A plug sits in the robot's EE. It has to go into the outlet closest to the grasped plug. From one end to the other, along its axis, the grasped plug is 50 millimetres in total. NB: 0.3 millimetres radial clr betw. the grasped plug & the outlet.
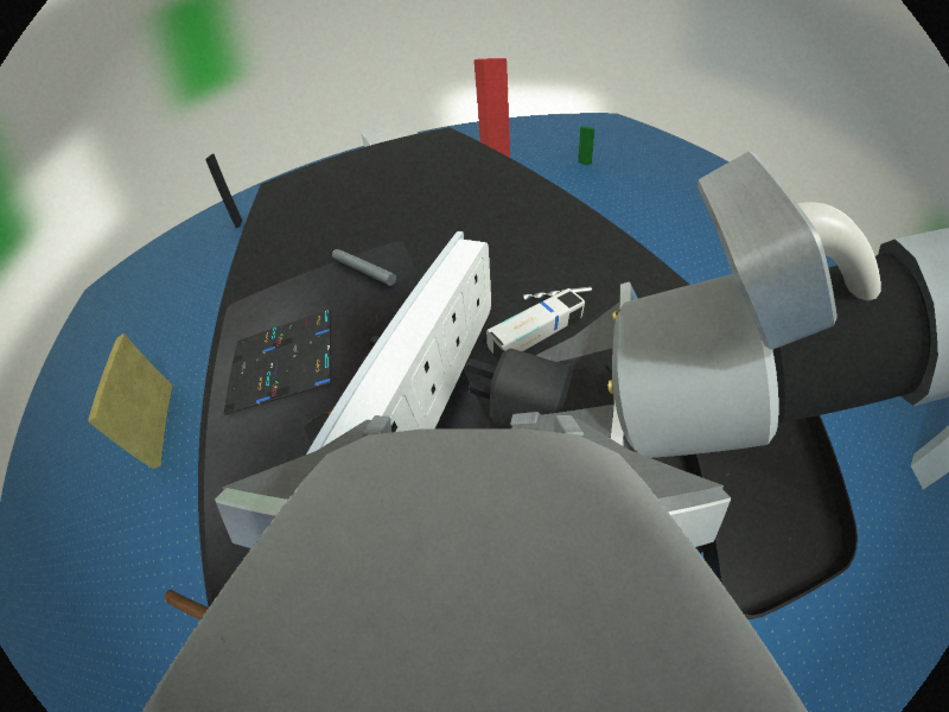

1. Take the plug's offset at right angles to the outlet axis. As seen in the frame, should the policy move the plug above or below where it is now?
Below
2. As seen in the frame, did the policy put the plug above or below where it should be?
Above
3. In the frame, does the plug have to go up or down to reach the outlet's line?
It has to go down in the frame.
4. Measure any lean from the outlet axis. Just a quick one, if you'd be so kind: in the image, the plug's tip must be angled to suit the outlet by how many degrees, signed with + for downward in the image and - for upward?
+4°
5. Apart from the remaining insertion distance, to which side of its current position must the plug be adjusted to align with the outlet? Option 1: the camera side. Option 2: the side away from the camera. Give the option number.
2
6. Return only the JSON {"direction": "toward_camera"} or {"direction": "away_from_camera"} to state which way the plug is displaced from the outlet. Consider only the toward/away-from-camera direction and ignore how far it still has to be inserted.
{"direction": "toward_camera"}
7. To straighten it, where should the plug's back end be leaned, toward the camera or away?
It should be leaned toward the camera.
